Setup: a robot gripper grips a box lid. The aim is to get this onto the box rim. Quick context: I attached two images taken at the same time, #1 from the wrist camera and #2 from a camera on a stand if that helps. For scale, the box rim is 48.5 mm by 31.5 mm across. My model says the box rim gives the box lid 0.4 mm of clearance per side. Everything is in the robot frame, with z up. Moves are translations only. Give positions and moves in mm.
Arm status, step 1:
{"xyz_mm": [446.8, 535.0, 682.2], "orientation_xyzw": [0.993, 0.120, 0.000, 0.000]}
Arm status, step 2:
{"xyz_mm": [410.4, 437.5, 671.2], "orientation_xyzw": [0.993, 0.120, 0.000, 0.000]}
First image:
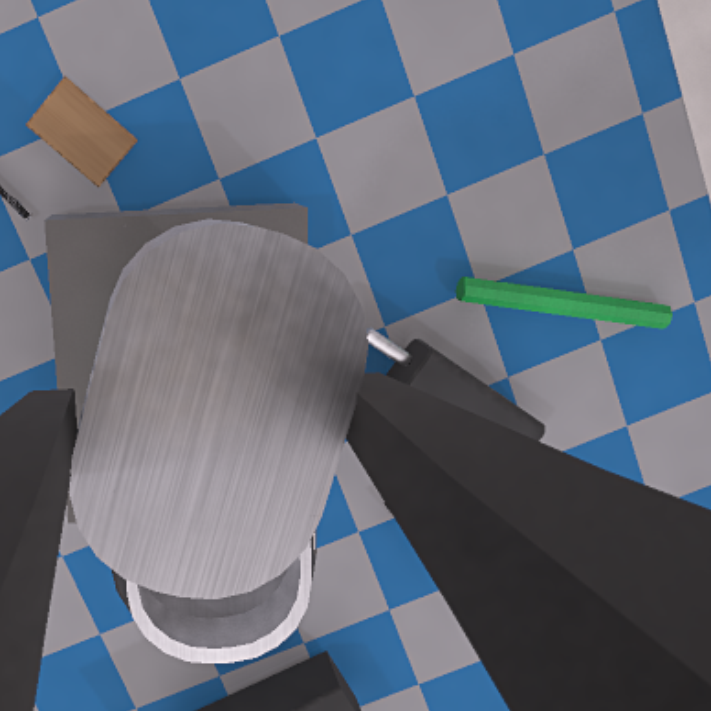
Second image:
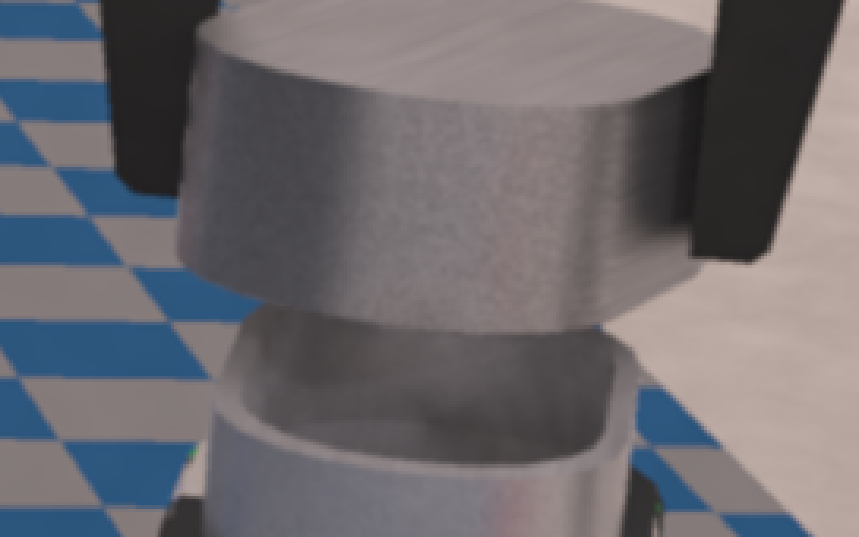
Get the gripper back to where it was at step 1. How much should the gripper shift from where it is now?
[36.4, 97.5, 11.0]

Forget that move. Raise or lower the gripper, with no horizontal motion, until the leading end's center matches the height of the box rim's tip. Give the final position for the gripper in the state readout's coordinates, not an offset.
[410.4, 437.5, 668.7]

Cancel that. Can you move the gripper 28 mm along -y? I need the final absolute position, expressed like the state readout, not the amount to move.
[410.4, 409.5, 671.2]
